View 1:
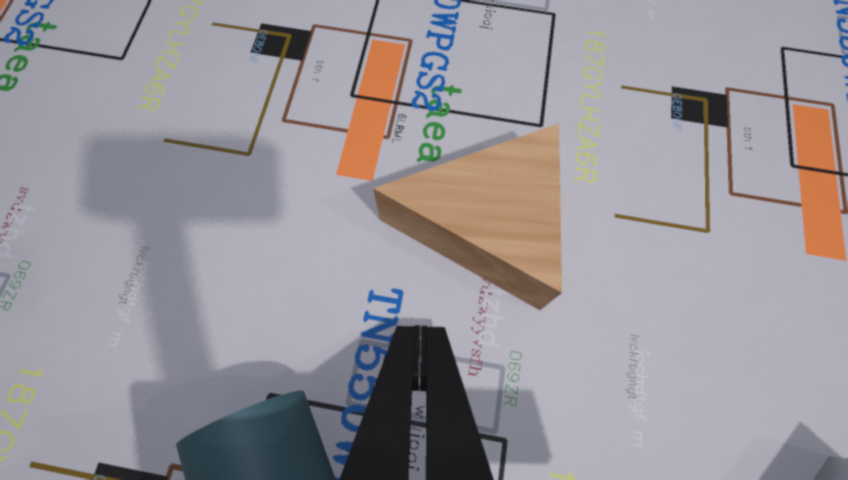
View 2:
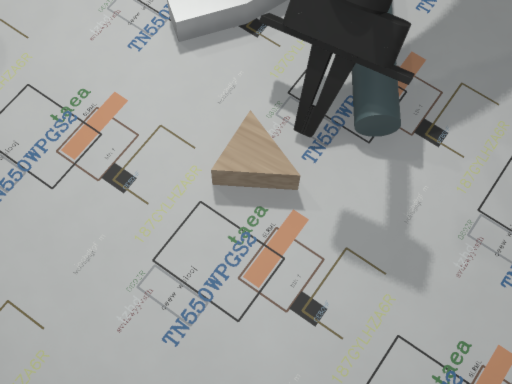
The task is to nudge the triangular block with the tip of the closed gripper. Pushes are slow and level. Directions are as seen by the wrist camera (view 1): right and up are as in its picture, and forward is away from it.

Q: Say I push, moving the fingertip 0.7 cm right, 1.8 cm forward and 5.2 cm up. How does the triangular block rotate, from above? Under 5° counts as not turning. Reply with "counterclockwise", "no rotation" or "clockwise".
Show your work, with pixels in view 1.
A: The push goes from [420, 332] to [440, 184].
In view 1, it goes mostly up.
The center of mass is at [491, 214]. Projected to the push's height, it's at [489, 220].
The push's line passes left of the center of mass.
Pushing up, left of the center of mass, turns it clockwise.
Answer: clockwise
